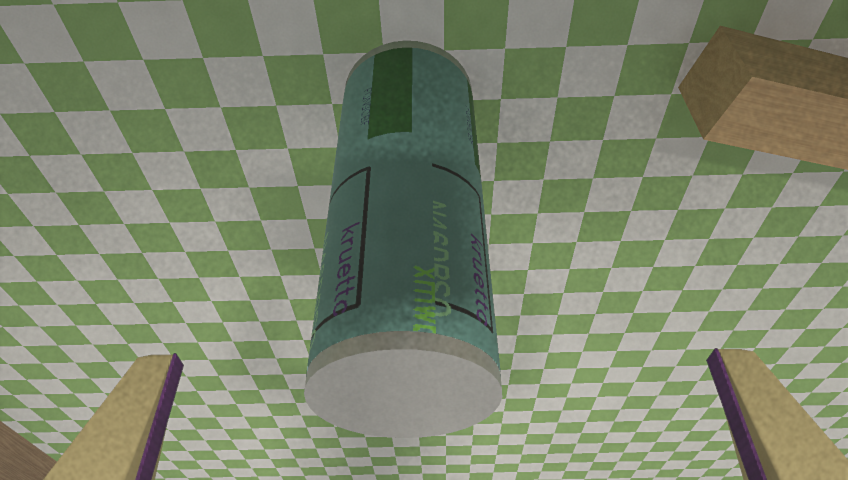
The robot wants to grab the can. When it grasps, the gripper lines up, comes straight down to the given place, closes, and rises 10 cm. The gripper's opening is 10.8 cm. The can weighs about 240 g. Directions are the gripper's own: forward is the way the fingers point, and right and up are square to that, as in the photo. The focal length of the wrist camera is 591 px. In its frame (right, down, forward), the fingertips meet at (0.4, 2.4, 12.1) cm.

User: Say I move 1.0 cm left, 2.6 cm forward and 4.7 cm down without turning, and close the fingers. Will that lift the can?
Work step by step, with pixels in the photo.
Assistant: Open fingertips: (221, 357) and (589, 353)
Their height above the table: 11.8 cm
Way in: clear.
The fingers overlap it by 1.6 cm from their tips.
Width at the pads: 5.2 cm
Once gripped, the pads press on it about 5° from head-on.
Weight: about 240 g
Center of mass: (406, 216), 0.6 cm horizontally from the middle of where it's gripped
The pads can hold that.
Answer: Yes

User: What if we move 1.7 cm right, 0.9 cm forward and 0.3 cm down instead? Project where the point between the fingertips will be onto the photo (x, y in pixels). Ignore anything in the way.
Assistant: (520, 327)

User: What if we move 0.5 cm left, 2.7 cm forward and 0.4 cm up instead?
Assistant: (418, 243)

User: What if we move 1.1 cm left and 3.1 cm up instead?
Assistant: (379, 262)

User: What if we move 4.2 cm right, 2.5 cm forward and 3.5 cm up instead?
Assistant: (673, 144)

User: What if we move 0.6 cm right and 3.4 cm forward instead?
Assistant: (466, 231)

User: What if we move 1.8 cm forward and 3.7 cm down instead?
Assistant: (440, 366)
